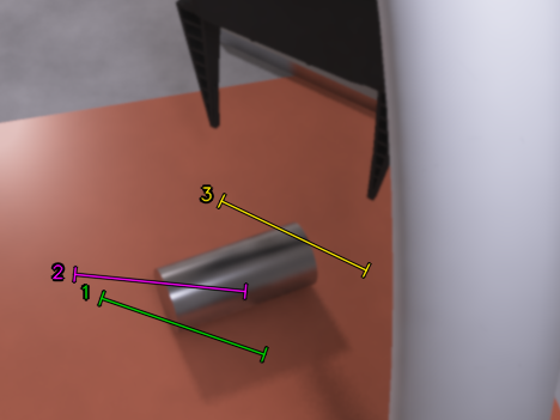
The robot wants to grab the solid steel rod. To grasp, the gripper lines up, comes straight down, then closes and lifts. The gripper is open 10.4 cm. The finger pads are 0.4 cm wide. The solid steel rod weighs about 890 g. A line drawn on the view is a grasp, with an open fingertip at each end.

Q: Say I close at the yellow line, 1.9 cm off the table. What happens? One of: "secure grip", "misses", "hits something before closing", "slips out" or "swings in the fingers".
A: slips out
